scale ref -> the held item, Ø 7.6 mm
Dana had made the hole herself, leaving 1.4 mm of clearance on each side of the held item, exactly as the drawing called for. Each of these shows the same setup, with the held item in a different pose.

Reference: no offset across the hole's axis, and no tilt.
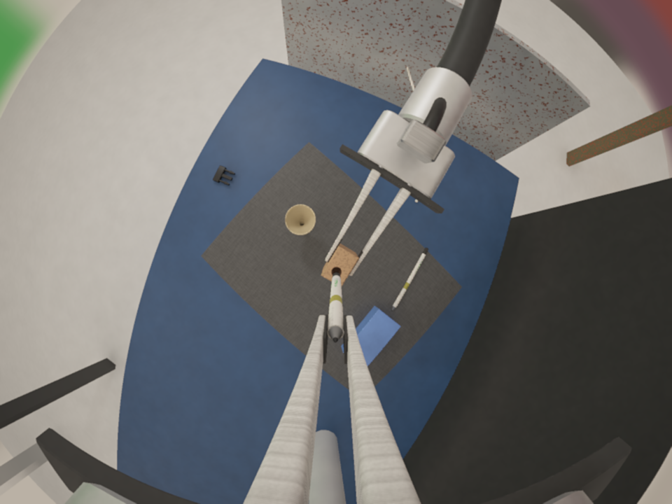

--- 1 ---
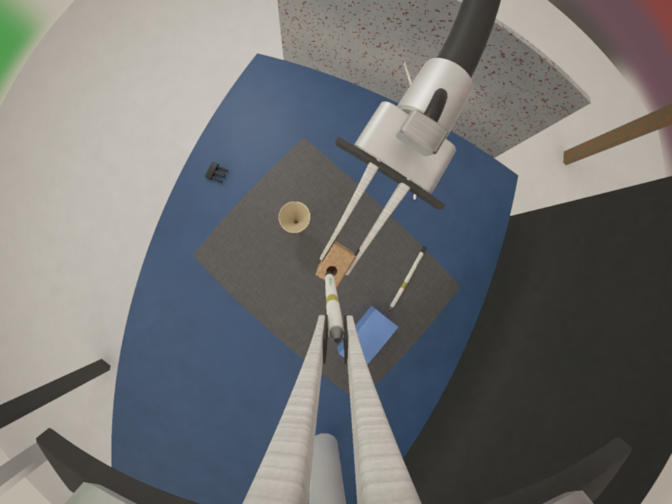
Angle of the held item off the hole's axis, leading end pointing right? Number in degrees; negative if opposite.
-2

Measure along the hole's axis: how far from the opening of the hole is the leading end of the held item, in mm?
Unclear when looking along the axis: probably 0 to 15 mm. A look from the side would settle it.
